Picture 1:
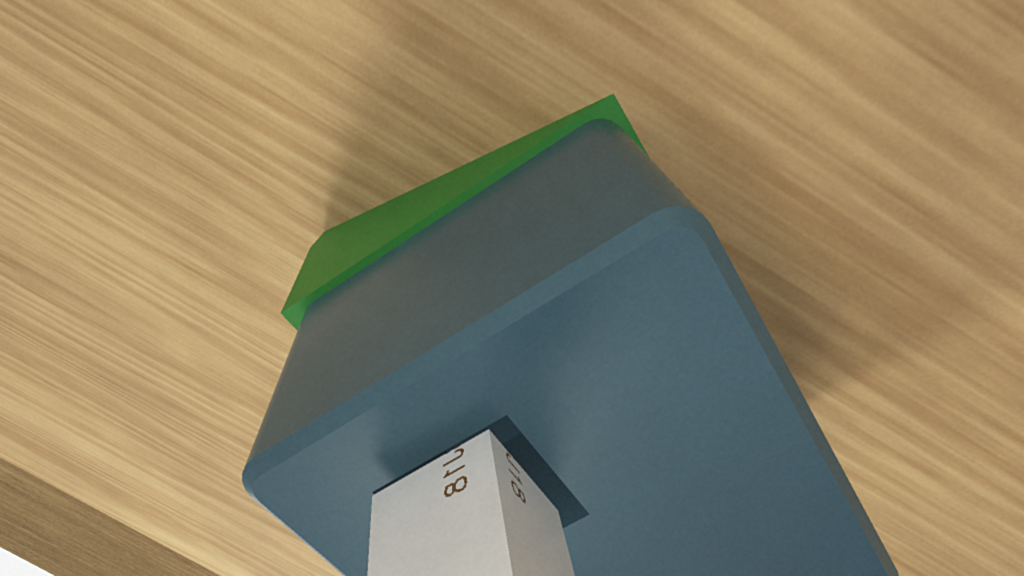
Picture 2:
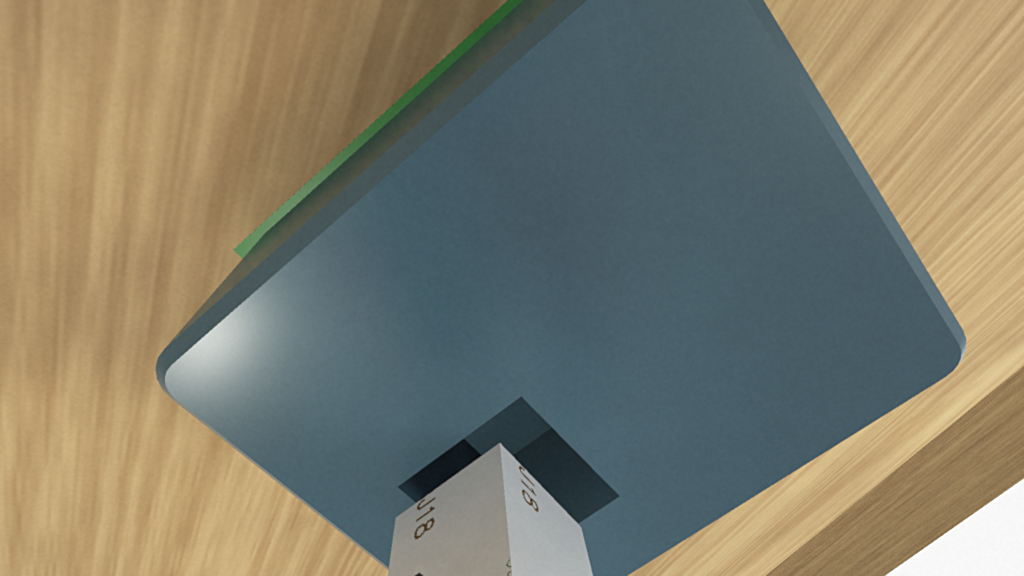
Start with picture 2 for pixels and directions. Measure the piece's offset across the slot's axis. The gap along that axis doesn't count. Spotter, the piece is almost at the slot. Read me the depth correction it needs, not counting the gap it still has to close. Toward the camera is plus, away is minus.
+2.4 mm
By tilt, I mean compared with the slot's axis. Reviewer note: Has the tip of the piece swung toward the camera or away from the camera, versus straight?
The tip has swung 3.1° away from the camera.
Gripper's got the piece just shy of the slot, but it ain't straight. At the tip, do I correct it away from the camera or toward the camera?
Toward
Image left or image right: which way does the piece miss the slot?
Image left
